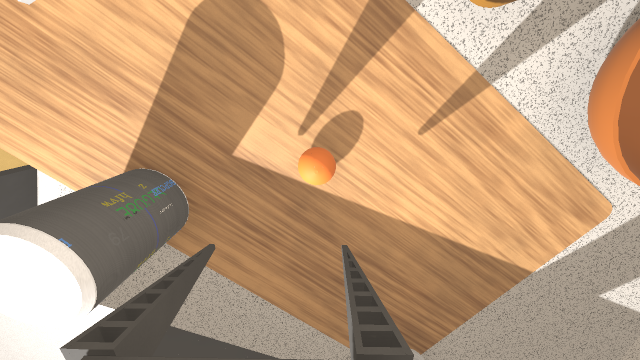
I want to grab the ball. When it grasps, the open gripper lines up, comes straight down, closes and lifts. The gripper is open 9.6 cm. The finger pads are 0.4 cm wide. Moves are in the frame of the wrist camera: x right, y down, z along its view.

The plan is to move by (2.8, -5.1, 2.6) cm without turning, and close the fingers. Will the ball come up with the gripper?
No

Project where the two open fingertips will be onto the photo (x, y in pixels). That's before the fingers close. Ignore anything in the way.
(260, 179) and (371, 179)

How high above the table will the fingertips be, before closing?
2.1 cm

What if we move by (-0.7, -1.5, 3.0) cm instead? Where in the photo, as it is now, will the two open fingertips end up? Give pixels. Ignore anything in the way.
(221, 219) and (330, 220)

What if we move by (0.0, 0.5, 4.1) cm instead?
(234, 239) and (337, 239)

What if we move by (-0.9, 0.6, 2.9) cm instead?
(219, 243) and (328, 244)

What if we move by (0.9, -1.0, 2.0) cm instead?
(235, 227) and (349, 227)

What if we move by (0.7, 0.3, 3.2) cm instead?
(238, 239) and (345, 239)

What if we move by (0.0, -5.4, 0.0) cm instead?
(215, 175) and (341, 175)

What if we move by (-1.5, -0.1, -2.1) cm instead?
(179, 253) and (322, 254)
